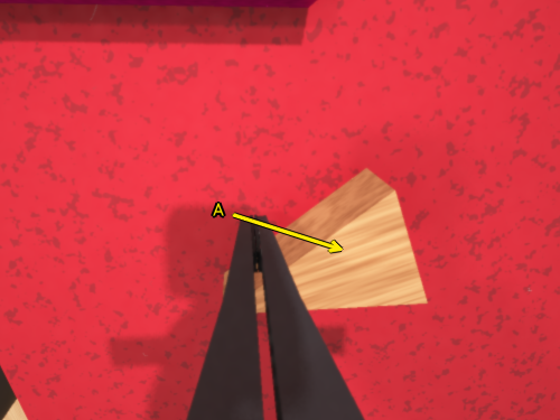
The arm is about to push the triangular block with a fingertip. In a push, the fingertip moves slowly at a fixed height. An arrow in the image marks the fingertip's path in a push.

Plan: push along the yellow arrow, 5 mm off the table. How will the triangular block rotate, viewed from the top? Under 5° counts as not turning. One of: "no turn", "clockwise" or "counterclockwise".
counterclockwise
